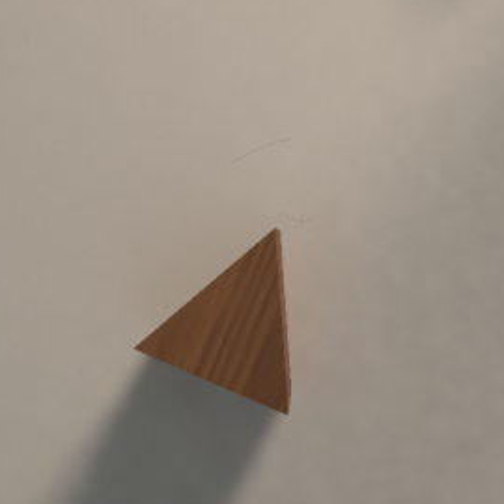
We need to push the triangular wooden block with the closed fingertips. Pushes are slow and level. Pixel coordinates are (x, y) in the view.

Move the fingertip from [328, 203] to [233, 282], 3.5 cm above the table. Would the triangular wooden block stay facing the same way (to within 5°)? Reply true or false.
false
